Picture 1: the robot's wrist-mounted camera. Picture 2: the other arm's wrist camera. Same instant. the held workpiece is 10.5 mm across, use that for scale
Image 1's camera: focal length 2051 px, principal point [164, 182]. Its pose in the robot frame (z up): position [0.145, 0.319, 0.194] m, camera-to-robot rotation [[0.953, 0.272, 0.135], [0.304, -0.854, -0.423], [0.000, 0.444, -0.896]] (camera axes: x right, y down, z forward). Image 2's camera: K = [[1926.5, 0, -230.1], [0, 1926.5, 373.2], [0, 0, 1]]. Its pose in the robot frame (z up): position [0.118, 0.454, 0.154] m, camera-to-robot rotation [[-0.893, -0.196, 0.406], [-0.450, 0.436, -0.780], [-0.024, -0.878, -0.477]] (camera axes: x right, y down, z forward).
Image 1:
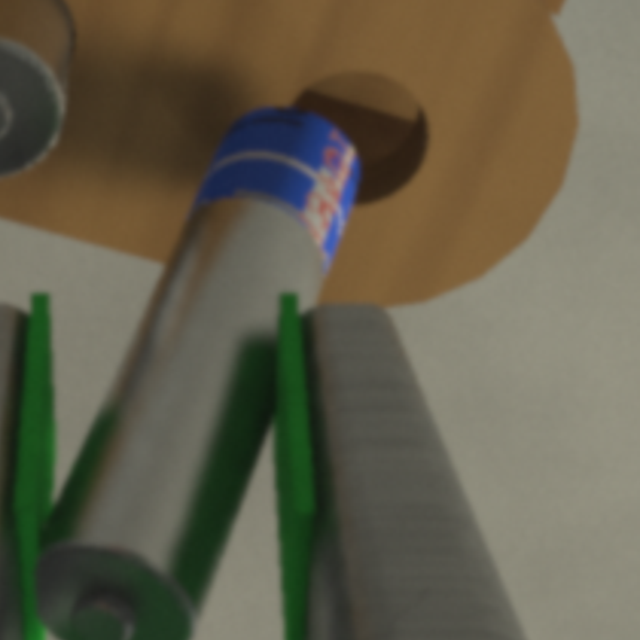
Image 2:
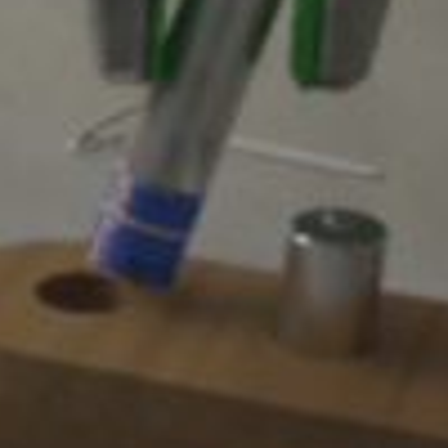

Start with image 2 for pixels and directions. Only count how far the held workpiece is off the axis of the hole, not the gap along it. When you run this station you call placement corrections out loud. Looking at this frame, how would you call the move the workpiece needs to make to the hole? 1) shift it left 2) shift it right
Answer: 1

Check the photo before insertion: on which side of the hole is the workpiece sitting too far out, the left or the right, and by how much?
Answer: The right, 5 mm

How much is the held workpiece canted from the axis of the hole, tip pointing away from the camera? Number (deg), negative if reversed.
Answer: -12

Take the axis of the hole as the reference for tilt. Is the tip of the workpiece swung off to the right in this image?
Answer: No.

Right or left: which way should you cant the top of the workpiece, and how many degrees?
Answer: Left, 16 degrees
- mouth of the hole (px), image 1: [354, 139]
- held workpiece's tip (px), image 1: [290, 162]
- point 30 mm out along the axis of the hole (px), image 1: [394, 347]
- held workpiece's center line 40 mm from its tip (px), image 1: [127, 559]
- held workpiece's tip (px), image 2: [127, 270]
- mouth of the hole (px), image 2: [82, 292]
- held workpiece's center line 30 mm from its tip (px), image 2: [224, 17]
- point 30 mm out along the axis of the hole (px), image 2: [97, 41]
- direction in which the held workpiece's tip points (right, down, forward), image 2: [-0.29, 0.90, 0.32]
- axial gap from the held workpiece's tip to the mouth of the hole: 3 mm
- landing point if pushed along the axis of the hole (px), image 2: [126, 292]
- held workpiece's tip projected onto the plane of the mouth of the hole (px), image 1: [288, 146]

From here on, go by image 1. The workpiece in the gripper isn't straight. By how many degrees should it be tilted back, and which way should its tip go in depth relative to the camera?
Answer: 8°, tip away from the camera

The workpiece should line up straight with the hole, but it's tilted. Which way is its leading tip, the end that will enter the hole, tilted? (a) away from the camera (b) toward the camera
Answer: b
